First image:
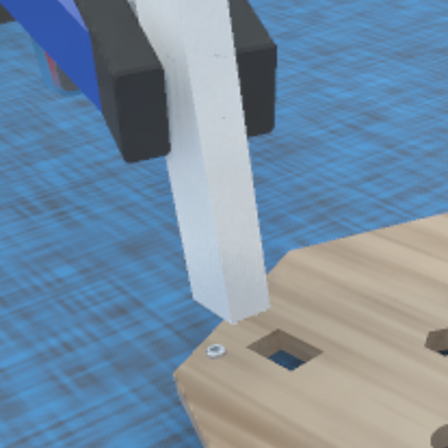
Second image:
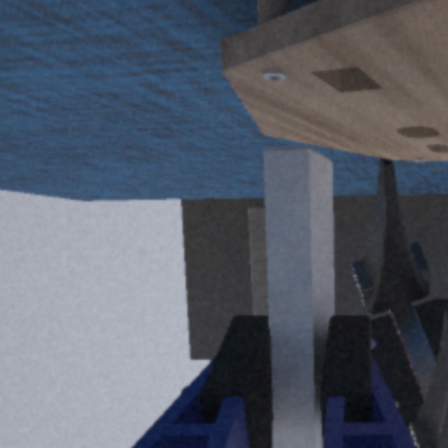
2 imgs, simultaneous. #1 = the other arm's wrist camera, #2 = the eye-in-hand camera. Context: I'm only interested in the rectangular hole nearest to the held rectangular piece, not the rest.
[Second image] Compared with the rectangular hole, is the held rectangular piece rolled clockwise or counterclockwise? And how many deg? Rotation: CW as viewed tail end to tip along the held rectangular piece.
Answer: Clockwise, 6.1°
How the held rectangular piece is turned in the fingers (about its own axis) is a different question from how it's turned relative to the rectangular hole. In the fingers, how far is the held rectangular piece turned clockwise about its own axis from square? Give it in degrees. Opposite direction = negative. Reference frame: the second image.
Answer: -14.0
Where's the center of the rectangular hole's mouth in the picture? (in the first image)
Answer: (284, 349)
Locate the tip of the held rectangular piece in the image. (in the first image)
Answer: (232, 306)
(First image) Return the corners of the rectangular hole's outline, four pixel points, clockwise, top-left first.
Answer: (245, 346), (278, 328), (324, 351), (291, 371)
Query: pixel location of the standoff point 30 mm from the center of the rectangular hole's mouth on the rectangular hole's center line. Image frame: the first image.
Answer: (266, 210)
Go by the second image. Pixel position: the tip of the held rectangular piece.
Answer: (299, 152)
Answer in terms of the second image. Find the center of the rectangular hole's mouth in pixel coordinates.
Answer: (348, 80)
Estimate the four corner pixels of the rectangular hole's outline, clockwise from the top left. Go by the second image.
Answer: (309, 72), (357, 66), (383, 88), (340, 92)
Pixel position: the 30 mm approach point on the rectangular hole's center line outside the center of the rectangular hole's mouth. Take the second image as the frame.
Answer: (349, 247)
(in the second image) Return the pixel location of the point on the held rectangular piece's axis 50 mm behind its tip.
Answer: (305, 412)
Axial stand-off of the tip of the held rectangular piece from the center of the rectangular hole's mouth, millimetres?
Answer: 12.7 mm
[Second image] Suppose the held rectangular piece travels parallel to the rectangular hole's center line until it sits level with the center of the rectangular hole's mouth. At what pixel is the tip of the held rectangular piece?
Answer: (297, 80)
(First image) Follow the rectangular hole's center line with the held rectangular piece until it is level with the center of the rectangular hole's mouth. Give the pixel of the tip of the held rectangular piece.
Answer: (241, 362)
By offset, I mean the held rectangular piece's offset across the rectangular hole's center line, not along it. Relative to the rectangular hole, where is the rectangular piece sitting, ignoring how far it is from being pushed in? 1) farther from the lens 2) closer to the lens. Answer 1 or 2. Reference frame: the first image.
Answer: 2
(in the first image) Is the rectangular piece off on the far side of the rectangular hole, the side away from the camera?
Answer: No
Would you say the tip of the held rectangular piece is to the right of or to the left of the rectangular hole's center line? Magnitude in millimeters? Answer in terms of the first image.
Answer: Left, 8.9 mm
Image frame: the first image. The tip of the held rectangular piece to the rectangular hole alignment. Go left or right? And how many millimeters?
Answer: Right, 8.9 mm
